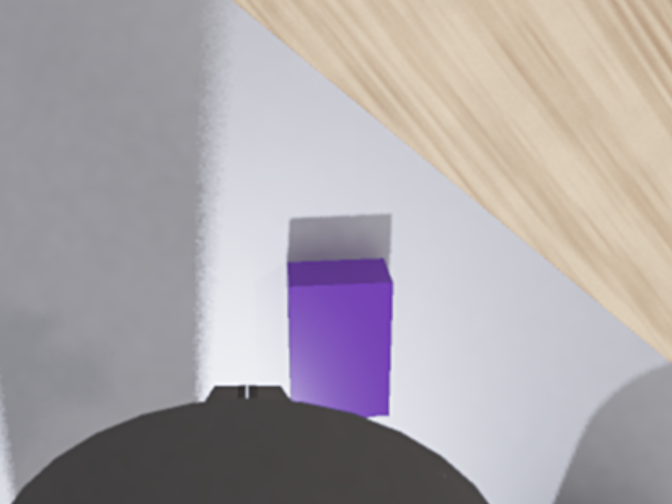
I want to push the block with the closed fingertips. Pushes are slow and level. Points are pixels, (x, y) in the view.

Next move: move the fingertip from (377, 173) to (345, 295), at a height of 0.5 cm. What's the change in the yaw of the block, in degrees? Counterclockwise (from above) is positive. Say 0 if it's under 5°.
0
